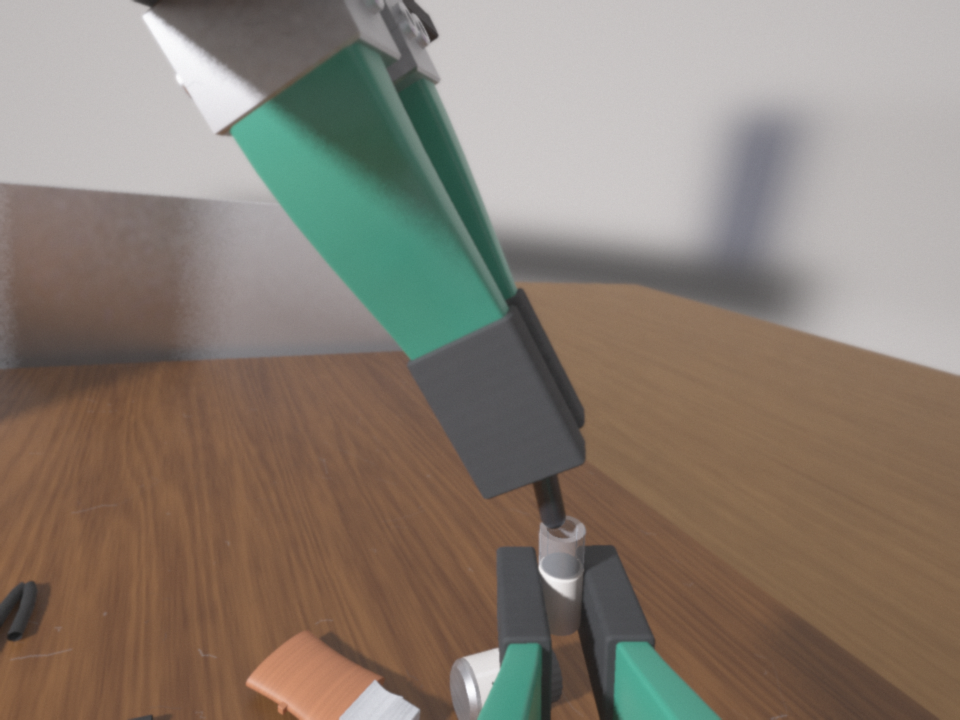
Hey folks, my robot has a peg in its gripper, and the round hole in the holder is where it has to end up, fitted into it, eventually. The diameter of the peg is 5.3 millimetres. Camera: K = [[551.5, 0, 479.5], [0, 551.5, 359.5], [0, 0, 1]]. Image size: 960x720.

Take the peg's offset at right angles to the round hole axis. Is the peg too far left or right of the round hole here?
left
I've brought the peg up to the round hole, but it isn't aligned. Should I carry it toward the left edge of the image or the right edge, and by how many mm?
The right edge, 1.5 mm
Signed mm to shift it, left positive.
-1.5 mm
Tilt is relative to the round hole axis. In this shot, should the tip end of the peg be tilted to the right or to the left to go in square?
It should be tilted to the left.
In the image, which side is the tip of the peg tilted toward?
Right
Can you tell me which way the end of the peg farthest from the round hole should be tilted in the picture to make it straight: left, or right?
Right
